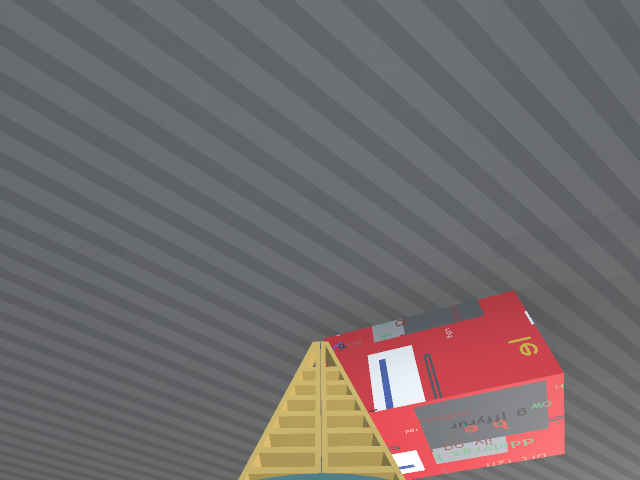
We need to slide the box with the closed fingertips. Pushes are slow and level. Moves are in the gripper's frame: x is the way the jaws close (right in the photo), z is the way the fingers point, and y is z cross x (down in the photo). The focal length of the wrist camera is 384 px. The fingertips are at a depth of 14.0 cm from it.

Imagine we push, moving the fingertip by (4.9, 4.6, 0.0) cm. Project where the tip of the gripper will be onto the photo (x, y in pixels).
(432, 416)

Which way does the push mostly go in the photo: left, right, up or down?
right

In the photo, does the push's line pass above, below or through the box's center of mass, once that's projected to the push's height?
Through it

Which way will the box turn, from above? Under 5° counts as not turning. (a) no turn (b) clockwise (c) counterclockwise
a

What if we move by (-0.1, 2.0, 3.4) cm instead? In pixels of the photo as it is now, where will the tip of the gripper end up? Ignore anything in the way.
(317, 317)

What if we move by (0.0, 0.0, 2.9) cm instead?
(320, 293)

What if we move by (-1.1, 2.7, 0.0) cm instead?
(294, 392)

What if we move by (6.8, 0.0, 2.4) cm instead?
(483, 300)
